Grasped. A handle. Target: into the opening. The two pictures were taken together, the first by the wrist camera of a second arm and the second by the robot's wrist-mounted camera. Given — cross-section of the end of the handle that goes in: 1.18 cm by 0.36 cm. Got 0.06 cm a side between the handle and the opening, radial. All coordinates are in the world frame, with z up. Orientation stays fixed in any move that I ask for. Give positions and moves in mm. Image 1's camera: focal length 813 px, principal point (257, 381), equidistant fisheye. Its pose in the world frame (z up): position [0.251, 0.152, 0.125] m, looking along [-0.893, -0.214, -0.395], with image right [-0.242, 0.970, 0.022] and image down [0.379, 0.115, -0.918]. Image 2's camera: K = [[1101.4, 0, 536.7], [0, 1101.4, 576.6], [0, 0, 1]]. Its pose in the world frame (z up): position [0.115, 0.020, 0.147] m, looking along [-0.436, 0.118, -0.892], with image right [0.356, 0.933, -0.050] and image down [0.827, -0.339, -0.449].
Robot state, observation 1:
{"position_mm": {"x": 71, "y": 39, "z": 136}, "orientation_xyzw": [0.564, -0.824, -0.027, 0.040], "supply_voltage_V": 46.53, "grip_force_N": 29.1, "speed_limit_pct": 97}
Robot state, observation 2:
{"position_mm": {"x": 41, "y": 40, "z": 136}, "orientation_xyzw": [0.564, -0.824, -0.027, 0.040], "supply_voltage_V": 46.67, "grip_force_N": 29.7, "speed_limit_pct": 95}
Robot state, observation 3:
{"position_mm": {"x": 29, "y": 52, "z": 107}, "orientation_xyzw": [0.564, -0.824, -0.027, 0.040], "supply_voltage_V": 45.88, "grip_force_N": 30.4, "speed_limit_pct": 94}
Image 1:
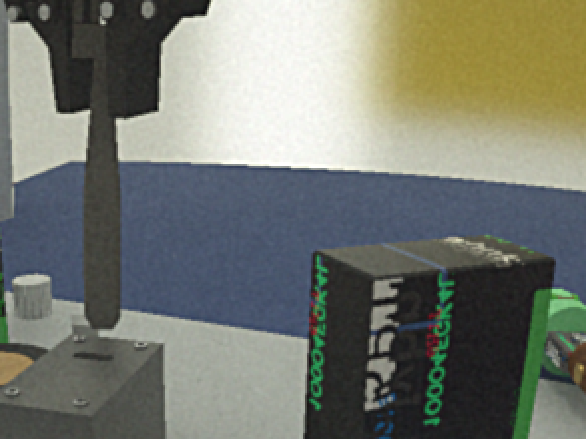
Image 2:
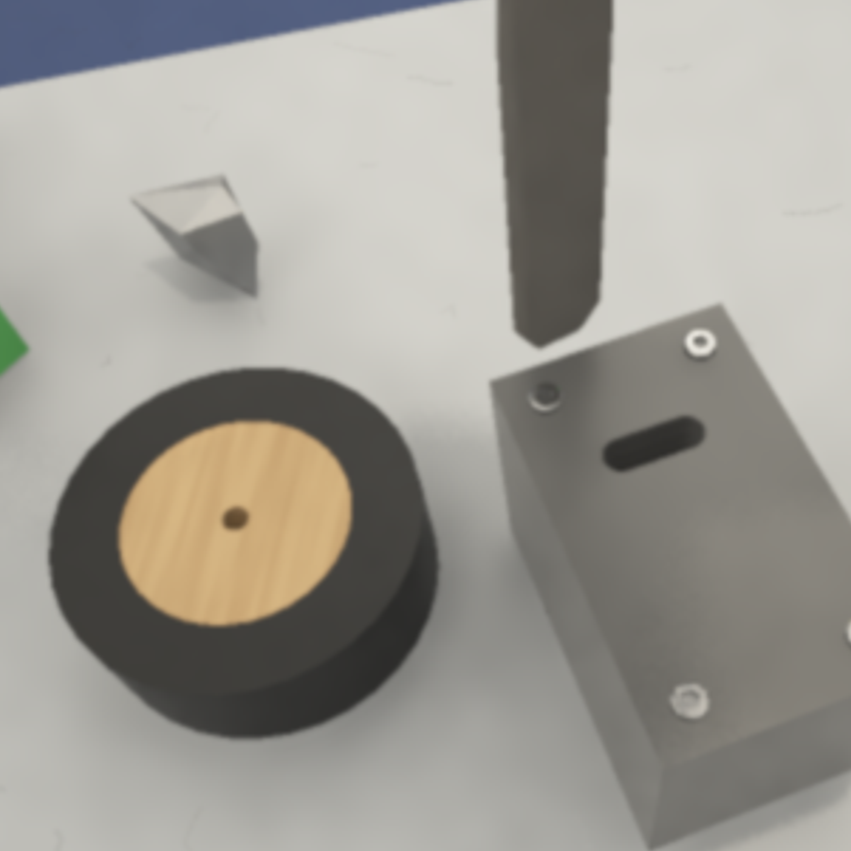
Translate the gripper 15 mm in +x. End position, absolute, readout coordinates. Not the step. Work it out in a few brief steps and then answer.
Now at {"x": 29, "y": 52, "z": 107}
Move by {"x": 15, "y": 0, "z": 0}
x: 29 + 15 = 44
y: 52 + 0 = 52
z: 107 + 0 = 107
Final answer: {"x": 44, "y": 52, "z": 107}
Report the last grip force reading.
30.4 N
